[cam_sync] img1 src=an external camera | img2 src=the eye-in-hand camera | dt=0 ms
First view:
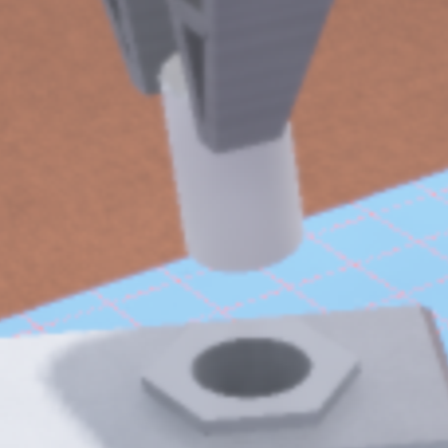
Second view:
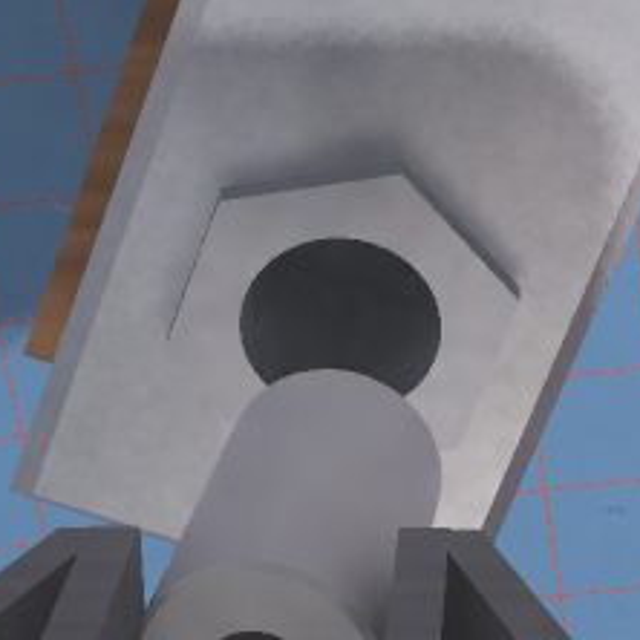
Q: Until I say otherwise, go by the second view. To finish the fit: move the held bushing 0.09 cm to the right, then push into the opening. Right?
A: Not yet. That move goes the wrong way. Swing the held bushing's rear end 6° to the right and 7° away from the viewer, pivoting on its leading end. Shift the held bushing 0.09 cm to the left. Then slide it straight in.
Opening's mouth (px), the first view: [251, 367]
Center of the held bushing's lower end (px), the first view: [245, 237]
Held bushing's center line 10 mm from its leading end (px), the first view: [233, 159]
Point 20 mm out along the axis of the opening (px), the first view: [243, 200]
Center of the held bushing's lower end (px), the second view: [333, 472]
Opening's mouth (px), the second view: [340, 328]
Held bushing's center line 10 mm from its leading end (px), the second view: [301, 561]
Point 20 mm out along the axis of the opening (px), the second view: [310, 517]
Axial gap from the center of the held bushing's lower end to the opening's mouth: 1.51 cm
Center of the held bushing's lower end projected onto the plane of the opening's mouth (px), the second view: [353, 333]
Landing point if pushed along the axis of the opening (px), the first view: [251, 362]
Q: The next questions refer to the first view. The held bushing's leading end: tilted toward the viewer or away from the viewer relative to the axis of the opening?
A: Away
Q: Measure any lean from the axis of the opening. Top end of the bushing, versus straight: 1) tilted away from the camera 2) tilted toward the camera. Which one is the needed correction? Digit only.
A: 1
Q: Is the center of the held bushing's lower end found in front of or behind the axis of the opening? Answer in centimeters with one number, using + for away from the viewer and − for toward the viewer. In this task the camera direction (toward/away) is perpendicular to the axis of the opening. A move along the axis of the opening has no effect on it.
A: 0.10
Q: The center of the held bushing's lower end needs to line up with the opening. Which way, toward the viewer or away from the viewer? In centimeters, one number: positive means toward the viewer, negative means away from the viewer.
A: 0.10
